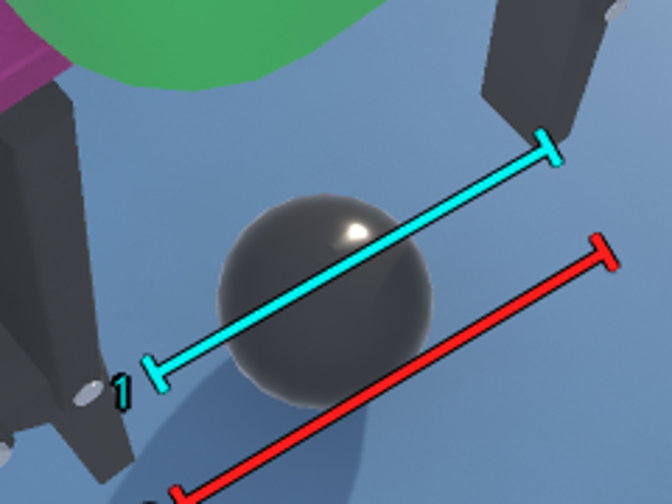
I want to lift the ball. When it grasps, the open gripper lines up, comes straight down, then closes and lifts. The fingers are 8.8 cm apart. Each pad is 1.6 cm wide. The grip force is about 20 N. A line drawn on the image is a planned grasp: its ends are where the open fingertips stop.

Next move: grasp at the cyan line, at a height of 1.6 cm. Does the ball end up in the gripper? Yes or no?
Yes
